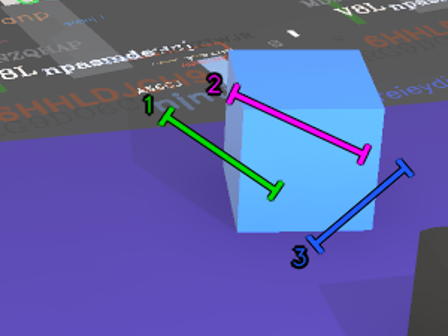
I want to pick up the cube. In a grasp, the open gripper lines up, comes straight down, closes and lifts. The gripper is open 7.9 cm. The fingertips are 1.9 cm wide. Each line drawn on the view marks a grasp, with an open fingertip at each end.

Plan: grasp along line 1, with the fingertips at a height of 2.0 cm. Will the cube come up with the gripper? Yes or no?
No
